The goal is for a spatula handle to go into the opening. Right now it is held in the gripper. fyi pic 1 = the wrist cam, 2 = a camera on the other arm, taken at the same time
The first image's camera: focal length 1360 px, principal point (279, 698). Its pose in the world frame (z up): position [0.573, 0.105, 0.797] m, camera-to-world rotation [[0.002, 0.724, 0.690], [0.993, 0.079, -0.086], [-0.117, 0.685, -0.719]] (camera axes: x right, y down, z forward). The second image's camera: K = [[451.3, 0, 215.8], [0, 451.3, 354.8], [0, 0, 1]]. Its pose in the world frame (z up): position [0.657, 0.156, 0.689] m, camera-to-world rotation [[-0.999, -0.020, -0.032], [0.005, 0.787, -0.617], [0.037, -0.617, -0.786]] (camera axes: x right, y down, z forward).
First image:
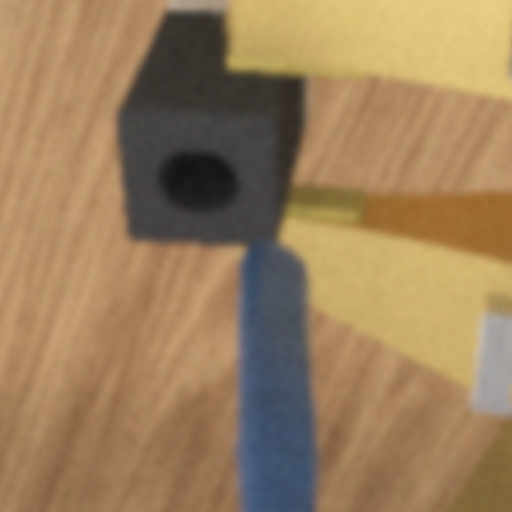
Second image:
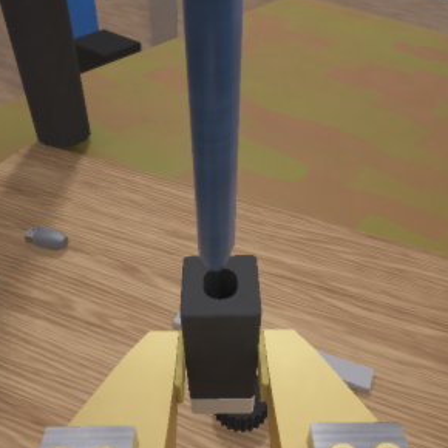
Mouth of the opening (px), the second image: (220, 283)
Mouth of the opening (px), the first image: (198, 182)
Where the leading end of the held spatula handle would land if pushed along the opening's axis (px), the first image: (289, 190)
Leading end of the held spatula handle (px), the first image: (273, 254)
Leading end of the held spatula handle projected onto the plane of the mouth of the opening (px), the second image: (218, 320)
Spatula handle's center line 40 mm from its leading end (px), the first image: (276, 434)
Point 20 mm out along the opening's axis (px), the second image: (219, 214)
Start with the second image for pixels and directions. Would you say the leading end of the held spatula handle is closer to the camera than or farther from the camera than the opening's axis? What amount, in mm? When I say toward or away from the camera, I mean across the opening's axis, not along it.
Closer, 12.8 mm
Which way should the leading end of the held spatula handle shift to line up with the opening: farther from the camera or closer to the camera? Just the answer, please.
Farther
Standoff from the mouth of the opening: 17.8 mm
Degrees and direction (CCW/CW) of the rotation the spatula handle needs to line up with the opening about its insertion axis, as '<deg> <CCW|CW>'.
19 CCW
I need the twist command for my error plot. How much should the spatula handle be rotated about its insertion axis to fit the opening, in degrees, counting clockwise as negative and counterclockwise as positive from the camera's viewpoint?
19°
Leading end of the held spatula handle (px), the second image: (217, 261)
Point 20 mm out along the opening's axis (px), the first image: (173, 253)
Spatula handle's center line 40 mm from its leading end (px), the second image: (214, 44)
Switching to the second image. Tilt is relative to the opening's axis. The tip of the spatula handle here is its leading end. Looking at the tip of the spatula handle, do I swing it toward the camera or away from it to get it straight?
Toward
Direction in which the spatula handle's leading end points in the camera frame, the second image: [0.01, 0.51, 0.86]
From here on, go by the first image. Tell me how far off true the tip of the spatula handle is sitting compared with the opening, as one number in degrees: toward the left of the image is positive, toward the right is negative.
7°
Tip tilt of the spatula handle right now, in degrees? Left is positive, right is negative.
+7°
